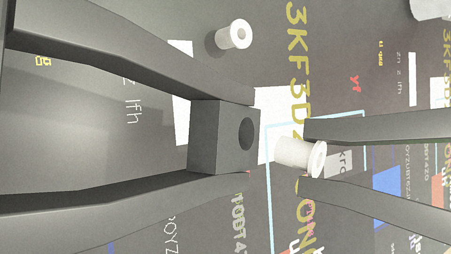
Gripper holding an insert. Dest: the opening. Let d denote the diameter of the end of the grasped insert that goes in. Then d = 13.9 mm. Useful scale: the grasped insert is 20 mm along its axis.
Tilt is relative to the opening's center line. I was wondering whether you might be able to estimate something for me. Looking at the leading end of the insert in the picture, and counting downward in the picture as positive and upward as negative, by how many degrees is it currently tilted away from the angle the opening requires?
-11°

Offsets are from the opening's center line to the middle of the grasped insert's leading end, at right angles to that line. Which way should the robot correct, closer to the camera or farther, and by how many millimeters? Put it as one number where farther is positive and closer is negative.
-10.5 mm

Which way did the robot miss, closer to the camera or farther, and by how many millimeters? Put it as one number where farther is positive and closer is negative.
+10.5 mm

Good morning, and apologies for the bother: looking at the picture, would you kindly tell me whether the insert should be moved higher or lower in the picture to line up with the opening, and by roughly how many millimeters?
Higher, by 6.2 mm
